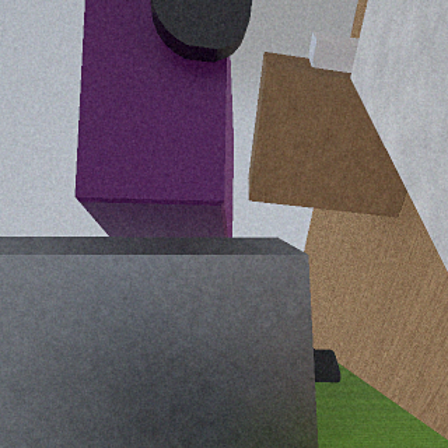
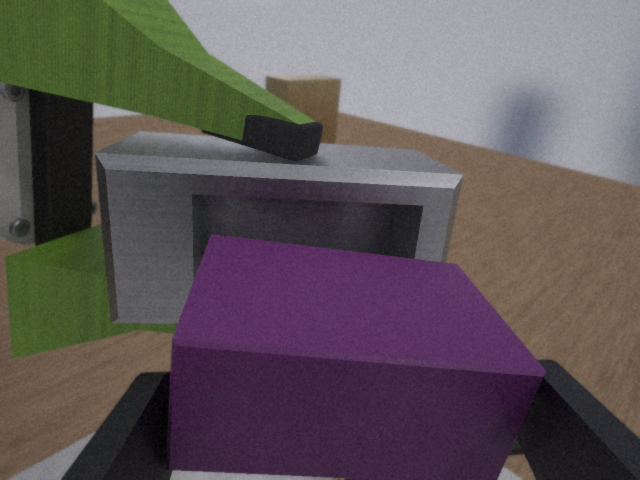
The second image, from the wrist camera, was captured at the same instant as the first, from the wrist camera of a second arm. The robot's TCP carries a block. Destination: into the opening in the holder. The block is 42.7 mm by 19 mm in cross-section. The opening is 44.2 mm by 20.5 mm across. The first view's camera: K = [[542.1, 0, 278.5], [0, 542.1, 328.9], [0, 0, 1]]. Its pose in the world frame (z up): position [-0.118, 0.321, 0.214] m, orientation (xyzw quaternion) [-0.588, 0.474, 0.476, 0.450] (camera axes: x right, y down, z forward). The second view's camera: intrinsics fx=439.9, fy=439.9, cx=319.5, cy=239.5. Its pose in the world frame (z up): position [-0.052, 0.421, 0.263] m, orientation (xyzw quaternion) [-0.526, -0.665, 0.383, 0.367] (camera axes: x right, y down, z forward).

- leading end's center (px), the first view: (172, 246)
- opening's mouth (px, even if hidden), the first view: (143, 309)
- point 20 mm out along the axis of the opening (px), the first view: (142, 188)
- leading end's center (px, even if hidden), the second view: (329, 296)
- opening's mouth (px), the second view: (308, 250)
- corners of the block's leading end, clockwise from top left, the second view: (214, 236), (452, 264), (426, 347), (206, 327)
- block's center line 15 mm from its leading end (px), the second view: (339, 348)
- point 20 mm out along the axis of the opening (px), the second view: (319, 298)
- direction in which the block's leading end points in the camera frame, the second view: [-0.08, -0.39, 0.92]
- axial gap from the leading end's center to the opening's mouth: 11.1 mm
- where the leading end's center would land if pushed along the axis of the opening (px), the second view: (321, 270)
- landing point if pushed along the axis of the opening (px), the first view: (173, 311)

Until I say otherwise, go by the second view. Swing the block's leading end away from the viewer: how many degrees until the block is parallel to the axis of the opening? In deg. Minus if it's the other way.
1.9

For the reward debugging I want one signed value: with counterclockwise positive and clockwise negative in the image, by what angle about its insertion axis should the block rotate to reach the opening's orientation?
4.7°

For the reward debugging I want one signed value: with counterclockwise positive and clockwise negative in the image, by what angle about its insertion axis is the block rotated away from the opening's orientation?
-4.7°

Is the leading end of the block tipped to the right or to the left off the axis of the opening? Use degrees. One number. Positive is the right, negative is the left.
2.3

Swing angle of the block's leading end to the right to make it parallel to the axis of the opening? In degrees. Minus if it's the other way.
-2.3

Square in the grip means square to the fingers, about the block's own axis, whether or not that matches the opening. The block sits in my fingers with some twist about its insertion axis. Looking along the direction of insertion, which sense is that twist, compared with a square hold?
Clockwise

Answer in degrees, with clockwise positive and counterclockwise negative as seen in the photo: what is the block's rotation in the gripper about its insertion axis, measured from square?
+10.9°

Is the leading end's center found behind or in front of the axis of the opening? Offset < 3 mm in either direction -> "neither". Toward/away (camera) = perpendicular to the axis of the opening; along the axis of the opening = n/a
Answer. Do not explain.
behind

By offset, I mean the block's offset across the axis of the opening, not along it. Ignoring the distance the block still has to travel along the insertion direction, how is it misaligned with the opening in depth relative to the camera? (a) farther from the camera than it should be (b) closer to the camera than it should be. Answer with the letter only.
a

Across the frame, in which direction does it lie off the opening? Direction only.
right
